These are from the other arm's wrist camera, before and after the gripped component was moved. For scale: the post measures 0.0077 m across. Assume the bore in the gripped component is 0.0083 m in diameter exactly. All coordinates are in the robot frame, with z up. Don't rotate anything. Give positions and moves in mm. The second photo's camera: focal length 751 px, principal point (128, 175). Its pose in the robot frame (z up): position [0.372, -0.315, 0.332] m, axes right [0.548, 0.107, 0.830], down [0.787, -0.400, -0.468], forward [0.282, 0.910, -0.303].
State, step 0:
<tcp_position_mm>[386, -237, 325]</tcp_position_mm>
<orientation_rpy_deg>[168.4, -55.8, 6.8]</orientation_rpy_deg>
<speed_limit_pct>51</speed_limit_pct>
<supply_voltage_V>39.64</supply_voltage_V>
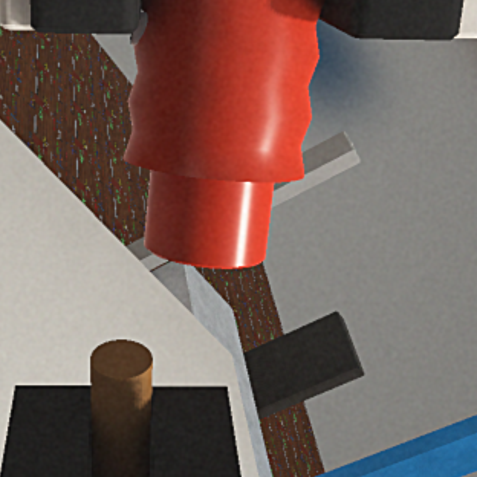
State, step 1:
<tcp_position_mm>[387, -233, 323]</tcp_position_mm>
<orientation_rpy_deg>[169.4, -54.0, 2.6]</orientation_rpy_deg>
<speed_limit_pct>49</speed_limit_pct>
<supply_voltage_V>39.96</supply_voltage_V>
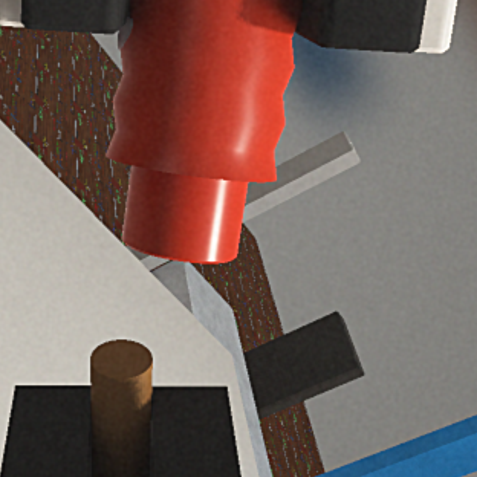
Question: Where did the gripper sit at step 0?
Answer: [386, -237, 325]
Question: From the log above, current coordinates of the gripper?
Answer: [387, -233, 323]
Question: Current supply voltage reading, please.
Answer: 39.96 V
